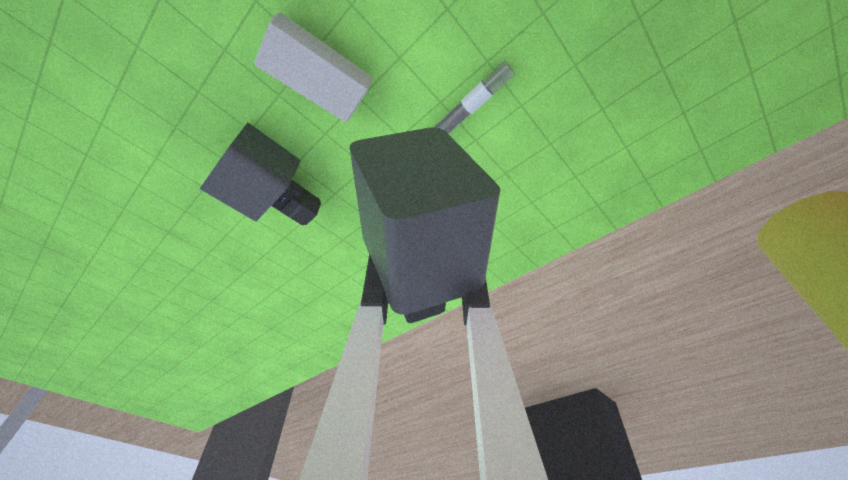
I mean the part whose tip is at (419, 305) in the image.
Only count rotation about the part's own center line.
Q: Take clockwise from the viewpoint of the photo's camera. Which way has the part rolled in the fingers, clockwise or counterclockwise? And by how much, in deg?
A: 22.1° counterclockwise

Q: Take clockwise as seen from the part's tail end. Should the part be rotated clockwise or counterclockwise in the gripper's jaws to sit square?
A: clockwise

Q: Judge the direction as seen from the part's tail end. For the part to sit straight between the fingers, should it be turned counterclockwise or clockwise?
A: clockwise
